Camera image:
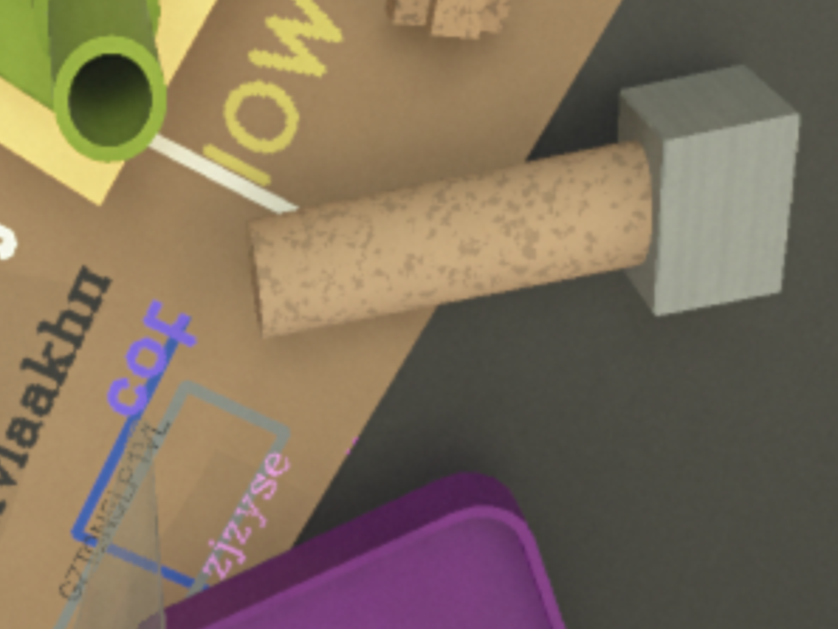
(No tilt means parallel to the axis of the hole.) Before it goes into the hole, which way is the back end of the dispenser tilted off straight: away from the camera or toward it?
The back end is tilted 6° away from the camera.
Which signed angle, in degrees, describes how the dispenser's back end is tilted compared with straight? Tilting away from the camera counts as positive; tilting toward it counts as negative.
+6°
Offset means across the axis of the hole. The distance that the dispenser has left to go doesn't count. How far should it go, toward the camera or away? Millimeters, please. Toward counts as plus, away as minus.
+11 mm
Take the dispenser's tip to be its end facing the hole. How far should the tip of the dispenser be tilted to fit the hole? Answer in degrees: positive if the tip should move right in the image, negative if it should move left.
-8°
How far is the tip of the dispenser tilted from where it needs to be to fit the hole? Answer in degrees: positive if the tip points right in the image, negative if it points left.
+8°
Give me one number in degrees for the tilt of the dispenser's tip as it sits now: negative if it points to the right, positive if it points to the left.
-8°
